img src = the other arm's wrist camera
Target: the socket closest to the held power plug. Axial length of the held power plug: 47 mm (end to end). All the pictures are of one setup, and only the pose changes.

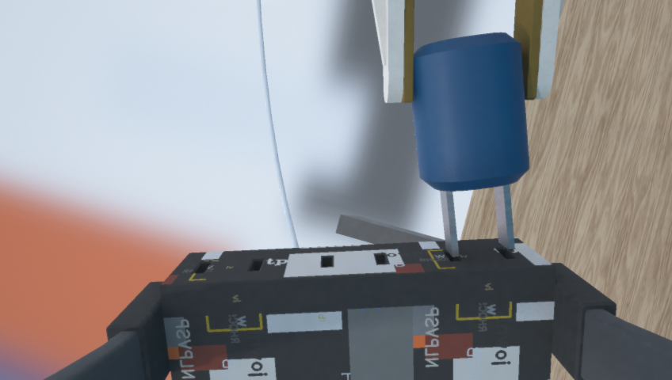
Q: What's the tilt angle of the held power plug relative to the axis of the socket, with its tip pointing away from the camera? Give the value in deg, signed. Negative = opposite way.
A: -1
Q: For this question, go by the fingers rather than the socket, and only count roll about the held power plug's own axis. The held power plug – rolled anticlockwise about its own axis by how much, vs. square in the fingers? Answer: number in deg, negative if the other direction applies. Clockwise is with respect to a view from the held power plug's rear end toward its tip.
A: 0
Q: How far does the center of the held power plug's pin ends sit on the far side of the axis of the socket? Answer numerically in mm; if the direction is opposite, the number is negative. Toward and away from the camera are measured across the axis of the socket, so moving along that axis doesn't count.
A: -0.1

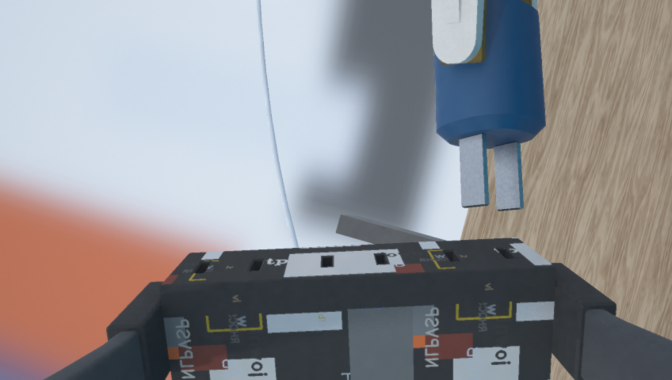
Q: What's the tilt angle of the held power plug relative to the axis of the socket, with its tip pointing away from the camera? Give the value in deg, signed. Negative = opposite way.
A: -20
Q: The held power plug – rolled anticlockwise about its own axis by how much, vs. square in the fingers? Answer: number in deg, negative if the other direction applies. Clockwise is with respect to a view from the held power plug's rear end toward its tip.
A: -13

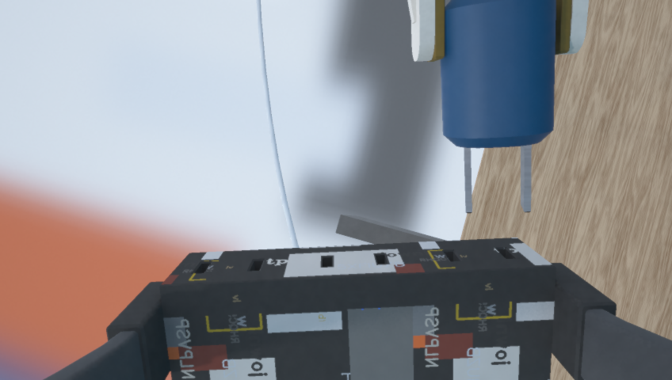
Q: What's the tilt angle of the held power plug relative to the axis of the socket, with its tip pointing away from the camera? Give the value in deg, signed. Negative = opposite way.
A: +2
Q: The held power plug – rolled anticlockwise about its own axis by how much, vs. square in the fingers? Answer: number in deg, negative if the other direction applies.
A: -15
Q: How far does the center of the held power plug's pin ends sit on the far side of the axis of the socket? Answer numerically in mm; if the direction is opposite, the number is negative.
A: +4.3
